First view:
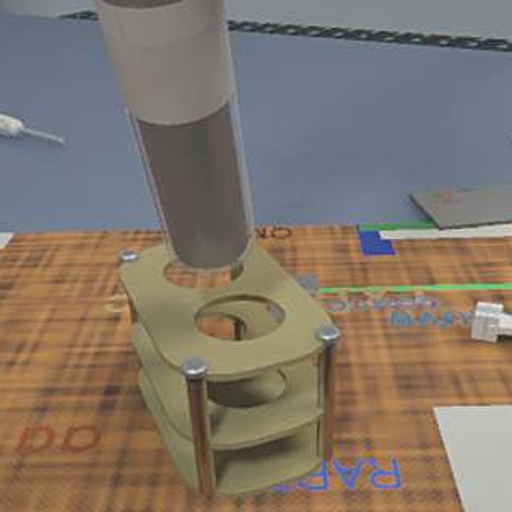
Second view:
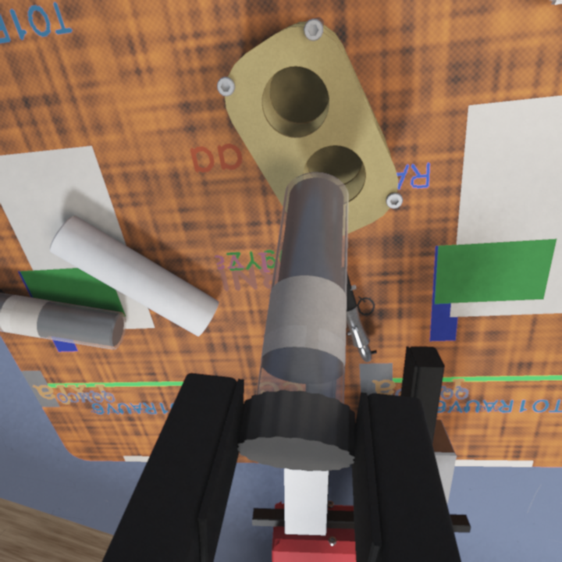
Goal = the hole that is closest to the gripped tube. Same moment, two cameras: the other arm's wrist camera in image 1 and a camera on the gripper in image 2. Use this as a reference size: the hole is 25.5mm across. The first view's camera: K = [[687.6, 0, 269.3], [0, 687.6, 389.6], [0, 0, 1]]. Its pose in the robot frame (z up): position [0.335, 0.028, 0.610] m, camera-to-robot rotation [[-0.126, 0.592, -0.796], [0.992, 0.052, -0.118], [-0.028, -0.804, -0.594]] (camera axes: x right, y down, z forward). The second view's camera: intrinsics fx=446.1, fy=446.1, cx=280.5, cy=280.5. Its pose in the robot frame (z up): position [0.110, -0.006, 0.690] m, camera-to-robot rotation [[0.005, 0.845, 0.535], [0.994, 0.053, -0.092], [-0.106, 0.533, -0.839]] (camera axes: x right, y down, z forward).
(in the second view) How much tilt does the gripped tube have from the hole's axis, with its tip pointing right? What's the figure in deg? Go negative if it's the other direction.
0

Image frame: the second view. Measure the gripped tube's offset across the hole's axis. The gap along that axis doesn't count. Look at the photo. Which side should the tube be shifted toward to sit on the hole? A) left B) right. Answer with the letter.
B

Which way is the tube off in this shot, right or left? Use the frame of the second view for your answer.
It's off to the left.

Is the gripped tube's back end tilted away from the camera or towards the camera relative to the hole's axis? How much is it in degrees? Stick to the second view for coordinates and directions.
22° away

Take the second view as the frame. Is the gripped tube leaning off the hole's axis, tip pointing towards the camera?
Yes
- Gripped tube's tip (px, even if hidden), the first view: (211, 245)
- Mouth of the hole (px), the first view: (239, 316)
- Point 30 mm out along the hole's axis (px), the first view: (233, 213)
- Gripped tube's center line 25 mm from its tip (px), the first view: (195, 168)
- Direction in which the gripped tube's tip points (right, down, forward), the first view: [0.08, 0.53, 0.84]
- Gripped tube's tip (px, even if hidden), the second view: (316, 195)
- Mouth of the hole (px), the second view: (334, 176)
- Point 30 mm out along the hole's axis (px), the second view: (333, 205)
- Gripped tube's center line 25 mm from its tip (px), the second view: (312, 247)
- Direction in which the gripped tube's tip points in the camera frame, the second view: [0.10, -0.81, 0.58]
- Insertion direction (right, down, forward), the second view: [0.11, -0.53, 0.84]
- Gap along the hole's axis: 21.0 mm
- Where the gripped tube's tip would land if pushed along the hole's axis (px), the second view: (318, 176)
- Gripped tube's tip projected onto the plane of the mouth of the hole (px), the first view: (217, 315)
